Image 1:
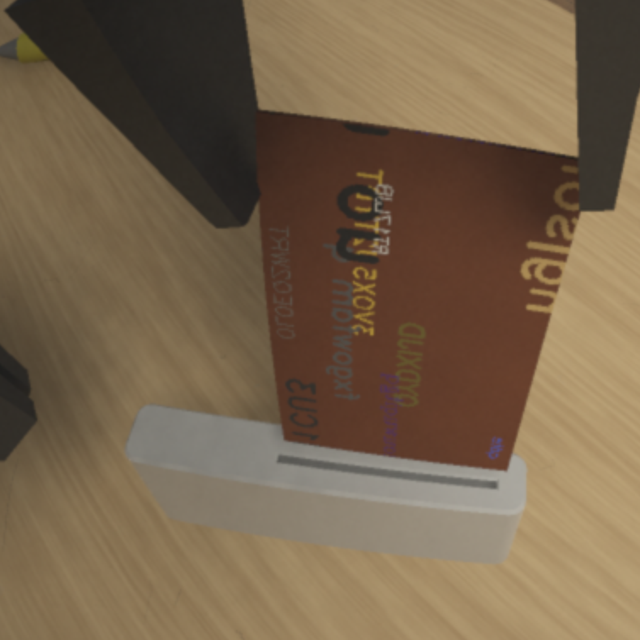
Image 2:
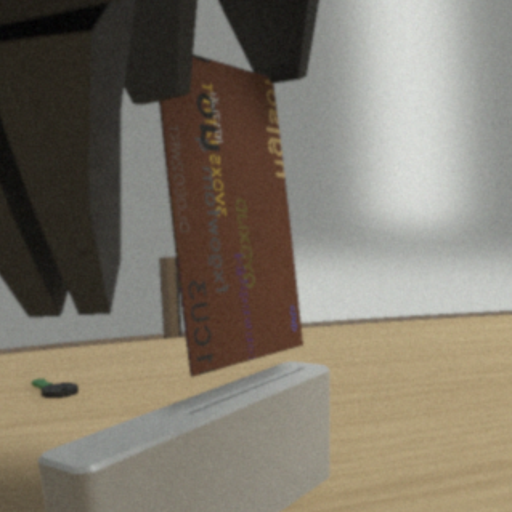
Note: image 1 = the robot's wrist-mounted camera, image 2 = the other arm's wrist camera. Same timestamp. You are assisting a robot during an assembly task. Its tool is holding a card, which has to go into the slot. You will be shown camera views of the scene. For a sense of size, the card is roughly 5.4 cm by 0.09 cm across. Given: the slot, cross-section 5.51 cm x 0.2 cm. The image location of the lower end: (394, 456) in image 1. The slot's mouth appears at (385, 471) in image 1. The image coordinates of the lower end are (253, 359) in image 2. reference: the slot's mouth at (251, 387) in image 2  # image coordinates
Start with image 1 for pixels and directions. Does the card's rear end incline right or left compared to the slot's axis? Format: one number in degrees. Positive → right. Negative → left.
3

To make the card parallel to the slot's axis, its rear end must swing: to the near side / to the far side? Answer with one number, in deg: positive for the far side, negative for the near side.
-6

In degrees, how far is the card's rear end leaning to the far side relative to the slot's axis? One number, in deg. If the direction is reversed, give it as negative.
6
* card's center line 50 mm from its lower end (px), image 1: (405, 302)
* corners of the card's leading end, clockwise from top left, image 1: (290, 439), (501, 468), (501, 471), (289, 442)
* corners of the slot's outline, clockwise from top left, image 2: (185, 411), (297, 367), (303, 368), (191, 412)
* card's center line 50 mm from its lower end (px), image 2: (233, 182)
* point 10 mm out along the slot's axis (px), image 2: (249, 352)
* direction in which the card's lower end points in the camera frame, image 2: [0.11, 0.98, 0.18]
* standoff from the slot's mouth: 7.5 mm
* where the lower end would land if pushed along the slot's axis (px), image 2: (254, 385)
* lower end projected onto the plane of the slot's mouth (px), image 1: (395, 470)

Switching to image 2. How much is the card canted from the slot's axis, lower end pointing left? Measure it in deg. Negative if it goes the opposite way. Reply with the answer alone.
-4

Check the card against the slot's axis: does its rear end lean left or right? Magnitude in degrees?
left, 4 degrees
